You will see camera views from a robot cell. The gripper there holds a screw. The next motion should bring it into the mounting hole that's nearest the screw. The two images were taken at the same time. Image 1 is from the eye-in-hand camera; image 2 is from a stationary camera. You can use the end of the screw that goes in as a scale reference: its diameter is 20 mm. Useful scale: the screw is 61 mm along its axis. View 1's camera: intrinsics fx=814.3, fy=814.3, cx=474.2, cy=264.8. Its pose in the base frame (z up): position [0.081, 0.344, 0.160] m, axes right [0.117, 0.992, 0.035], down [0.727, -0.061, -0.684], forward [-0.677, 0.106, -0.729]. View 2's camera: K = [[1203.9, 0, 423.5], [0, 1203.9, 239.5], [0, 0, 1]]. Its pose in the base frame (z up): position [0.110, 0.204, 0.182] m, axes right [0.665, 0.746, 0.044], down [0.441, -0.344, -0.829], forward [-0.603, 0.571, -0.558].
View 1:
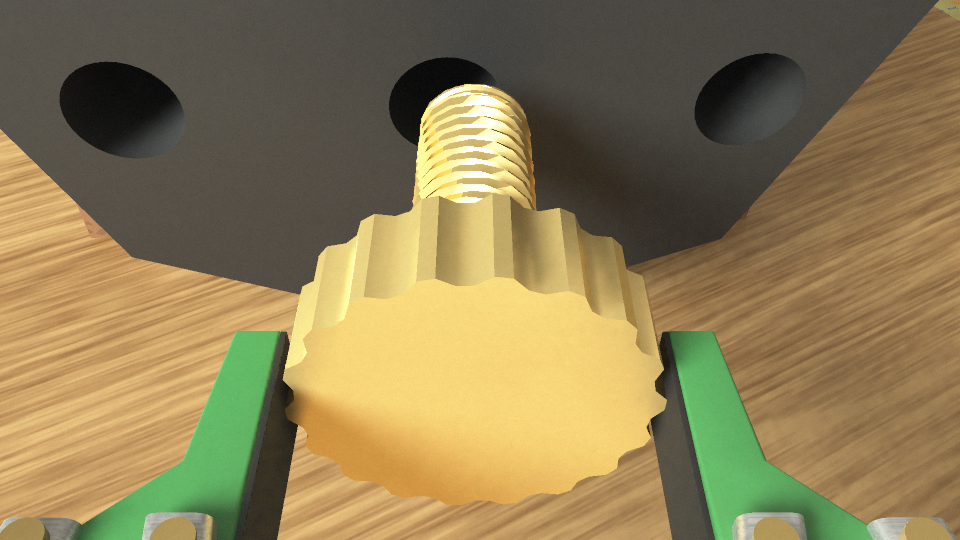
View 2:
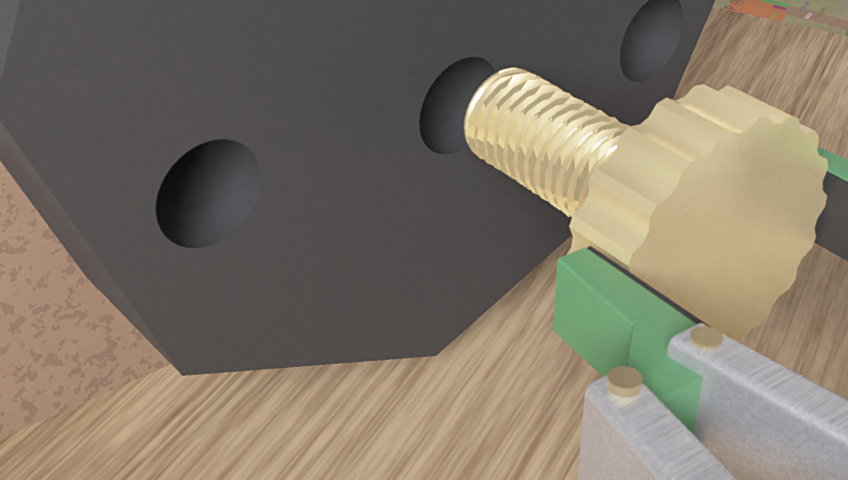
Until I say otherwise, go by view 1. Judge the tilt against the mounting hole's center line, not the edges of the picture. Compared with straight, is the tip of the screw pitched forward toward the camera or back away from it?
The tip is pitched back away from the camera.
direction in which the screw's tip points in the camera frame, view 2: [-0.57, -0.45, 0.69]
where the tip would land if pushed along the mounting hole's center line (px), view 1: (471, 104)
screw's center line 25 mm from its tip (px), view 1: (474, 221)
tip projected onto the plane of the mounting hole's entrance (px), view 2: (477, 98)
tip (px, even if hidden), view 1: (474, 128)
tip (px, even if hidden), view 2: (501, 112)
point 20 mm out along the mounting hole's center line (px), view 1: (452, 177)
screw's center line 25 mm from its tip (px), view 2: (584, 163)
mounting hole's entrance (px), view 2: (459, 106)
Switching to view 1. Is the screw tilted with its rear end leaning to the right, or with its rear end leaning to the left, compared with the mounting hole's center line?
left
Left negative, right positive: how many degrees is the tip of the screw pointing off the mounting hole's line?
4°
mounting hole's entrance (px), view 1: (446, 106)
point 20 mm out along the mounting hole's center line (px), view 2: (528, 146)
